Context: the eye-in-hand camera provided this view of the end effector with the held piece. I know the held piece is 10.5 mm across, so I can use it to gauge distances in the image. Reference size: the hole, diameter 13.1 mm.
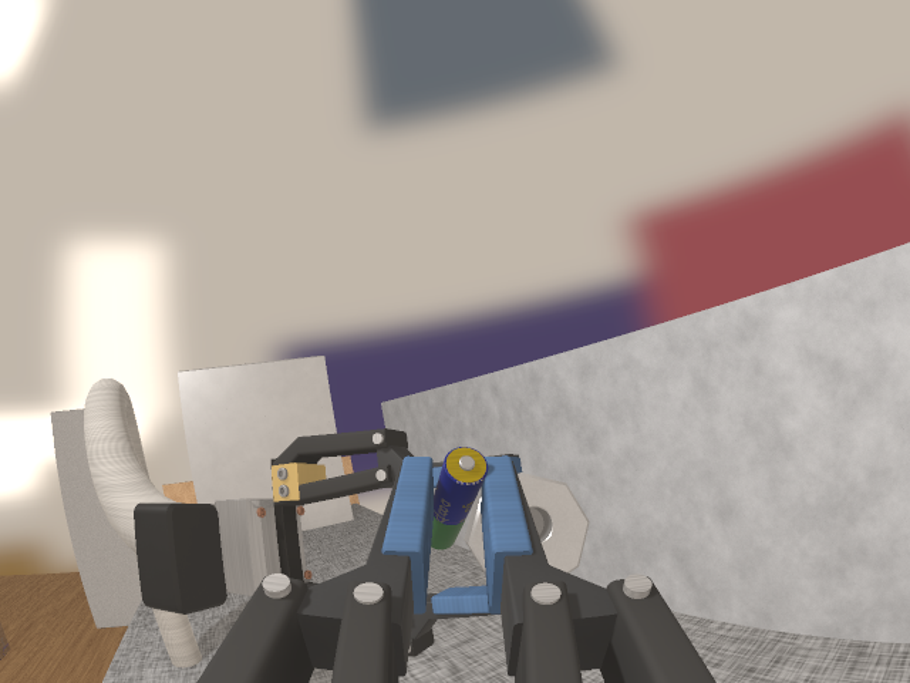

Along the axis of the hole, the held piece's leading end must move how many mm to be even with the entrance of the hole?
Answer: Hard to tell from nearly end-on: roughly 3 to 21 mm. A side view would settle it.
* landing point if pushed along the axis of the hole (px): [438, 532]

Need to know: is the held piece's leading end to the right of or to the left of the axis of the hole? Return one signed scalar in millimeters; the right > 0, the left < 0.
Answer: -33

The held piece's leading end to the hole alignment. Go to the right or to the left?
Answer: right
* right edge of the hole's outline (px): [552, 524]
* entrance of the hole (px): [534, 525]

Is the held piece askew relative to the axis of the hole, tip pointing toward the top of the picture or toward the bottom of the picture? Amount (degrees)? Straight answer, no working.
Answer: 26° down
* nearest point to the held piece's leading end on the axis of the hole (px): [542, 527]
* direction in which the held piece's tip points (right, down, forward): [-0.17, 0.71, 0.68]

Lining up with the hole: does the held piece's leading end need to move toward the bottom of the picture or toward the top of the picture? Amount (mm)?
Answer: 2 mm up

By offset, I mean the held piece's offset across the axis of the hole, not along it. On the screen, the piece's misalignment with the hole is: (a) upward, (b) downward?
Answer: (b) downward

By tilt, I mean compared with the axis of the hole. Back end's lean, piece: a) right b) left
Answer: a

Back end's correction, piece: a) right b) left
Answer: b
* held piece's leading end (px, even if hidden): [439, 534]
